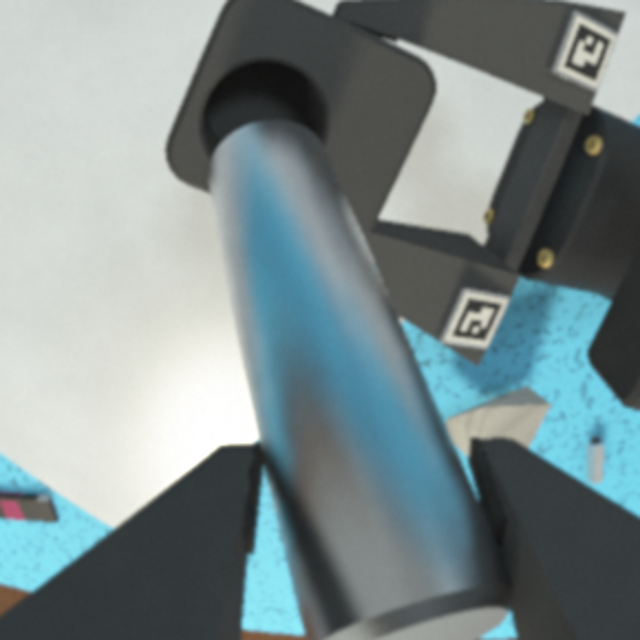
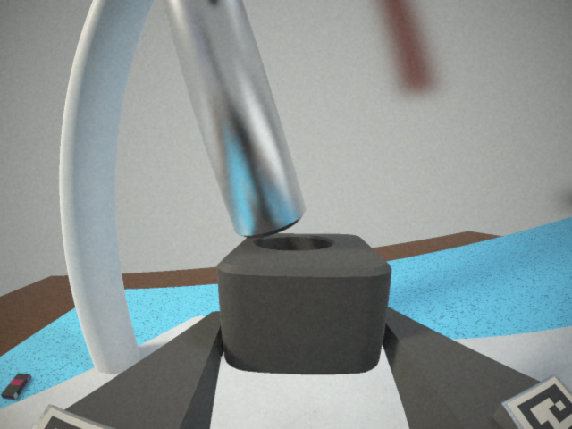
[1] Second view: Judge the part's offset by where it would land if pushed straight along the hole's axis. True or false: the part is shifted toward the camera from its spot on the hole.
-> True
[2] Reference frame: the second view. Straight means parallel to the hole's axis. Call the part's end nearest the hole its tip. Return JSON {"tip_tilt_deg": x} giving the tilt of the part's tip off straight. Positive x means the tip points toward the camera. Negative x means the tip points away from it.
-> {"tip_tilt_deg": -13}
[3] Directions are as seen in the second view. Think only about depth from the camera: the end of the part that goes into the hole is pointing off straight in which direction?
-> Away from the camera
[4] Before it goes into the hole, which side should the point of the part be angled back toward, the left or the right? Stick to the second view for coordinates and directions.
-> It should be angled back toward the left.
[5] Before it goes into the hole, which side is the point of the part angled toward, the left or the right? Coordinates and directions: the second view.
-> It's angled toward the right.
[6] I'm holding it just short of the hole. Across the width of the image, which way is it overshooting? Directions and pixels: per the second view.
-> To the left.
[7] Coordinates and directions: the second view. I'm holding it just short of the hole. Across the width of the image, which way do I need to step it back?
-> To the right.
